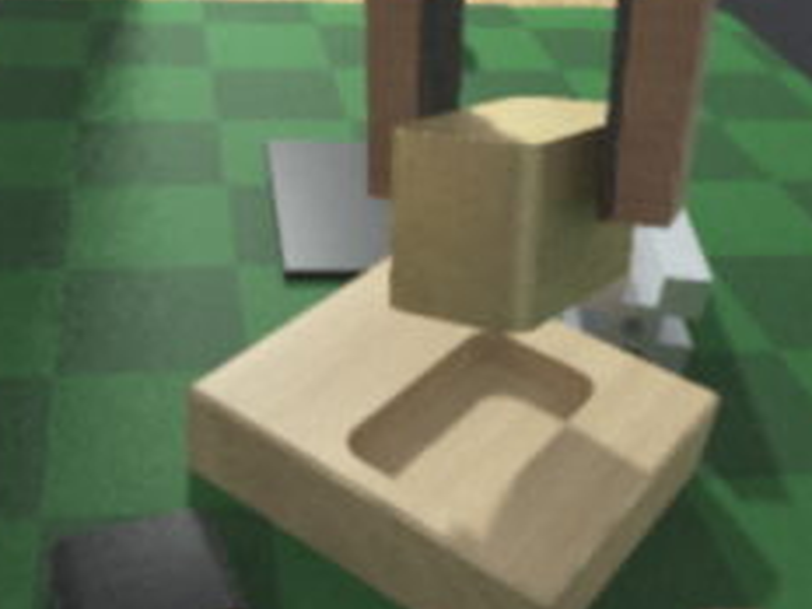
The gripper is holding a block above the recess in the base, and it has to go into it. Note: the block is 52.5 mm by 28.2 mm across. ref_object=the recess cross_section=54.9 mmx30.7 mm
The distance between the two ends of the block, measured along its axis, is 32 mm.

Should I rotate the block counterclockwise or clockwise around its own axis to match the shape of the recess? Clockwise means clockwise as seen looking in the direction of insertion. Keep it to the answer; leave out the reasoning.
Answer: clockwise
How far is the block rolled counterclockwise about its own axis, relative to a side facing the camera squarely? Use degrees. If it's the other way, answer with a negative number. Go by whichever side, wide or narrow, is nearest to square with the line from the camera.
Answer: -26
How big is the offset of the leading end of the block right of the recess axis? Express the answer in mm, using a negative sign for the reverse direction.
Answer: +3
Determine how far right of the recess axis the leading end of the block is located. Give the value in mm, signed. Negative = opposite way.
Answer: +3
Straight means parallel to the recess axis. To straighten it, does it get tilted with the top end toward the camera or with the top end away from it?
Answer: Top toward
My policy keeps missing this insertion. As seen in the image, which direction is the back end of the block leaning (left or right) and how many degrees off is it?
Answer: Left, 7 degrees
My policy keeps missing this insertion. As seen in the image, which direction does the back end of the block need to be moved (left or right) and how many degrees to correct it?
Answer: Right, 7 degrees
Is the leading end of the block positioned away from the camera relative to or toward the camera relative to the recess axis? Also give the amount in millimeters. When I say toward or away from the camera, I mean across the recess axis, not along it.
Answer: away, 4 mm
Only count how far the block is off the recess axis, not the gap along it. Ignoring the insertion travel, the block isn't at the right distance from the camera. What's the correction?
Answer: Bring it closer to the camera.
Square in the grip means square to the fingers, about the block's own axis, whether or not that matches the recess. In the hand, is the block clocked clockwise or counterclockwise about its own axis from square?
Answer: clockwise
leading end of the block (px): [515, 285]
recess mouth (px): [476, 412]
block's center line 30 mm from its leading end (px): [526, 126]
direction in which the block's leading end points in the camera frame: [-0.01, 0.94, 0.34]
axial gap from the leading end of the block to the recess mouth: 29 mm
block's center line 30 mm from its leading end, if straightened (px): [544, 141]
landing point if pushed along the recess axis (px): [492, 401]
